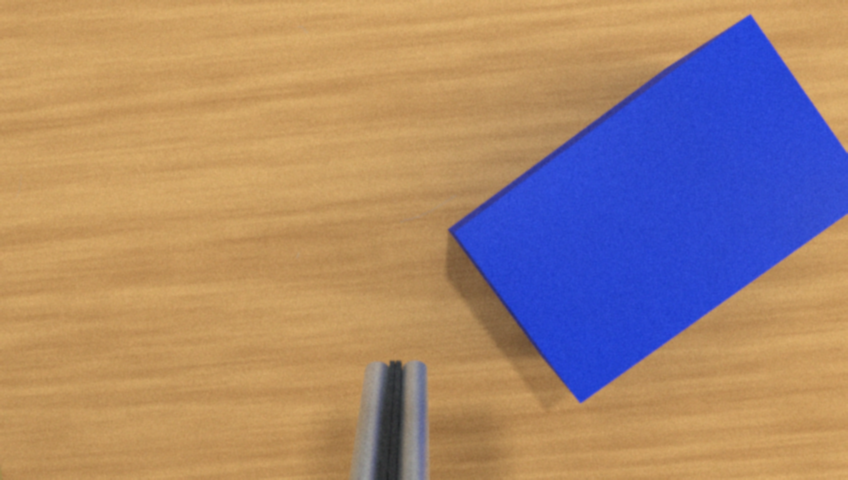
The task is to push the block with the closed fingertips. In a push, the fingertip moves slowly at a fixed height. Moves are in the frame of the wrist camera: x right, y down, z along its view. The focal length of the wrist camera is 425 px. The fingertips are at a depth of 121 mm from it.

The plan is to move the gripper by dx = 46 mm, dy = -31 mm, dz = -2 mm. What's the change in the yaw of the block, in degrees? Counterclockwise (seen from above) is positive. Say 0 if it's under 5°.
0
